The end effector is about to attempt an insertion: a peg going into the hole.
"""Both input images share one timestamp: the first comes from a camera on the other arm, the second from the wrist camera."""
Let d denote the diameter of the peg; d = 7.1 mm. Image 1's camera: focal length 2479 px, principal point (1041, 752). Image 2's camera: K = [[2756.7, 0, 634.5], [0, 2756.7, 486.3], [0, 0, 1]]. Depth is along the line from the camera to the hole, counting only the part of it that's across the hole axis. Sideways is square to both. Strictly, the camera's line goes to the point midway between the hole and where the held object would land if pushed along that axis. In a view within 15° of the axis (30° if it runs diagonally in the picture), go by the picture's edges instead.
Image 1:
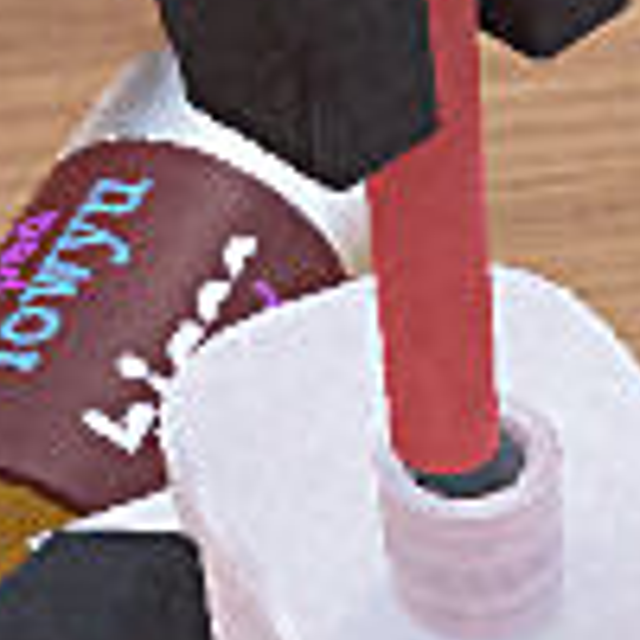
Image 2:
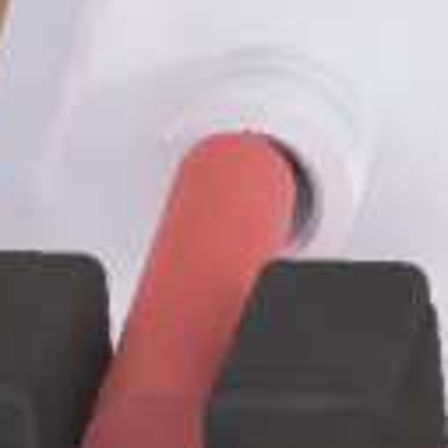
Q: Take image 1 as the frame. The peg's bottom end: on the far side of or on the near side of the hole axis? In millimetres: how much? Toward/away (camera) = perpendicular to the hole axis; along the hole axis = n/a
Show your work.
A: Image 1: tip at (445, 437), hole at (467, 452)
Image 2: tip at (234, 189), hole at (251, 200)
Let g be the gap along the axis, d the offset away from image 1's camera, and s the offset to the right in image 1
s ≈ -1.3 mm
In image 1 it looks 1.1 mm out along the axis: 0.72 g + 0.7 d = 1.1
In image 2 it looks -0.2 mm out along the axis: 0.37 g - 0.88 d + 0.31 s = -0.2
Solving: g = 1.2 mm, d = 0.3 mm
Answer: Far side, 0.3 mm
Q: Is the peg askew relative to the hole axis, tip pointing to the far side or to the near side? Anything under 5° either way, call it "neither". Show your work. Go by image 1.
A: If it were straight, the peg would be seen about 46° from end-on
It's seen about 49° from end-on
Its back end leans 49 - 46 = 3° to the far side, so its tip points to the near side
Answer: neither
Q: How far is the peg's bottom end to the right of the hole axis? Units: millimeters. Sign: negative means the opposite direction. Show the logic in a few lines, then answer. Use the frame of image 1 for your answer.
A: Tip at (445, 437), hole at (467, 452)
Gap along the axis ≈ 1.2 mm
Pushed straight in, it lands at (446, 451)
Its miss has a component of 20.4 px left
Scale that way ≈ 15.45 px/mm
Offset = 20.4 / 15.45 = 1.3 mm
Answer: -1.3
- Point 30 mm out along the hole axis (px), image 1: (428, 73)
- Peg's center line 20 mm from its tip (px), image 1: (425, 184)
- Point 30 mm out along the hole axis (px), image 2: (171, 405)
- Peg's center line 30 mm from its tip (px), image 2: (179, 384)
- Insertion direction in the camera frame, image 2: [0.01, -0.44, 0.90]
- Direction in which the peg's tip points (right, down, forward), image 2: [-0.04, -0.42, 0.91]
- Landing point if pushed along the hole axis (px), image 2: (237, 182)
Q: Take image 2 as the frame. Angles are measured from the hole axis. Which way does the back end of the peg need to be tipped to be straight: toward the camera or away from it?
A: The back end needs to be tipped away from the camera.
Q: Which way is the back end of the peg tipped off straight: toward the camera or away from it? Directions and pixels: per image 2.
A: The back end is tipped toward the camera.
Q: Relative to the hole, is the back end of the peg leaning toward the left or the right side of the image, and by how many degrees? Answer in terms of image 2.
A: Toward the right side, 2 degrees
